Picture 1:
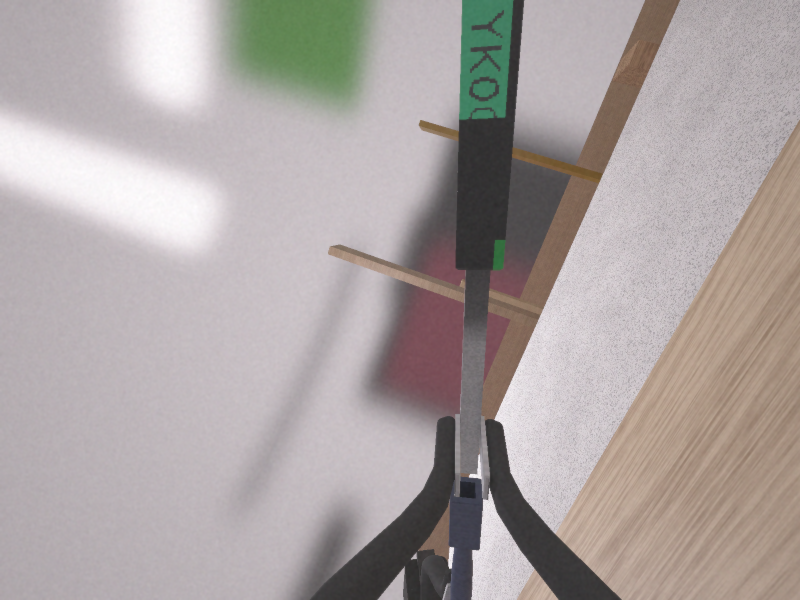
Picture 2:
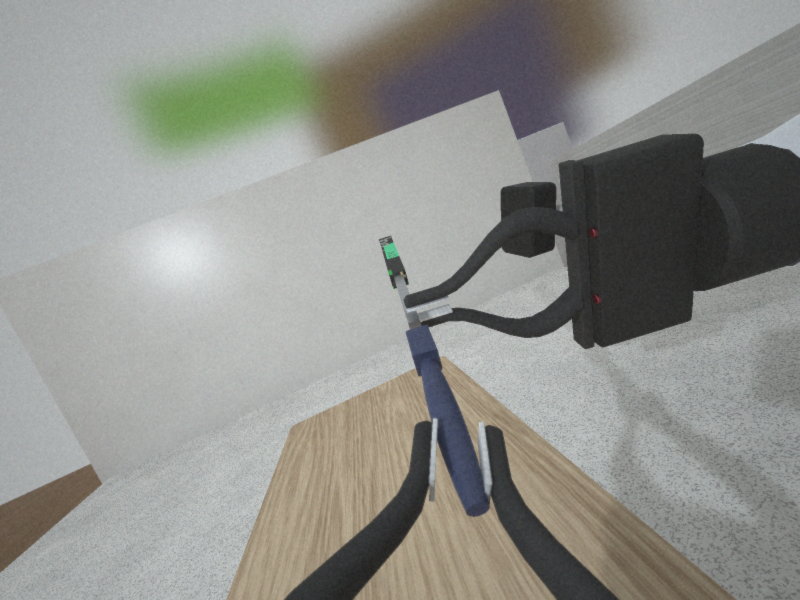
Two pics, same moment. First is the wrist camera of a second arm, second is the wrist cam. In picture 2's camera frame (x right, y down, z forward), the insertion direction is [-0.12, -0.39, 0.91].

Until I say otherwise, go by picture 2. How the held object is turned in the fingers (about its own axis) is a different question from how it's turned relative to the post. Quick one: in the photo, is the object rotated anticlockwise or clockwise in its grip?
It's rotated anticlockwise in its grip.
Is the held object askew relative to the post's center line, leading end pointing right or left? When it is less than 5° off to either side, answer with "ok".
ok
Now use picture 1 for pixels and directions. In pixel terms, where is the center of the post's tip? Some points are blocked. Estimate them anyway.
[467, 466]
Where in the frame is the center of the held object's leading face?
[466, 489]
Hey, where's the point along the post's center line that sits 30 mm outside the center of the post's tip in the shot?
[464, 533]
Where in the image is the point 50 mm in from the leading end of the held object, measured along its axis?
[461, 588]
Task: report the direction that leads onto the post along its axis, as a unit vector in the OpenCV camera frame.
[-0.03, -0.92, -0.39]
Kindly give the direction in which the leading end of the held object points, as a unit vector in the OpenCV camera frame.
[-0.03, -0.92, -0.39]
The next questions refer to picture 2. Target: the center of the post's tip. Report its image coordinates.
[415, 326]
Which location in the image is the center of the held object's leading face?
[418, 337]
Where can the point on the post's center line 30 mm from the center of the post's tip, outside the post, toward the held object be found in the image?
[427, 362]
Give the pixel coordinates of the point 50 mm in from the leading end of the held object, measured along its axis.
[445, 415]
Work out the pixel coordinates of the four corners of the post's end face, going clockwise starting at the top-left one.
[408, 323], [419, 320], [422, 330], [411, 333]
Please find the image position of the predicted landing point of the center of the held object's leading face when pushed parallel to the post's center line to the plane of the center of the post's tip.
[415, 326]
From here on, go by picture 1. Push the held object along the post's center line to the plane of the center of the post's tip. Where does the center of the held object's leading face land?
[467, 466]
